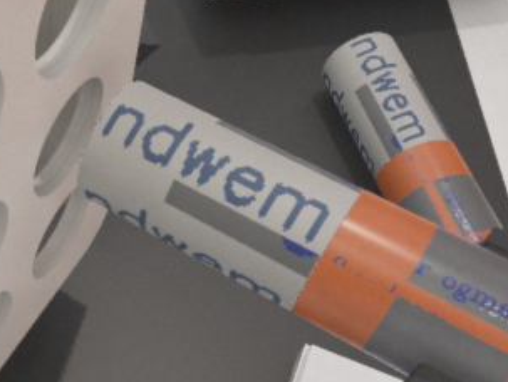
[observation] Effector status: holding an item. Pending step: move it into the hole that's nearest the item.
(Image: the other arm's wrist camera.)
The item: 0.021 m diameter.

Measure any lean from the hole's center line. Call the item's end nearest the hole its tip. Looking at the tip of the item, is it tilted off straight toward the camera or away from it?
Away
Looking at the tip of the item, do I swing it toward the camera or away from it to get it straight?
Toward
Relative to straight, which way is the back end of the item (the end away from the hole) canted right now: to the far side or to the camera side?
Camera side
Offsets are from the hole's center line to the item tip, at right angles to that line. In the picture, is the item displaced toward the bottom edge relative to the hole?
No
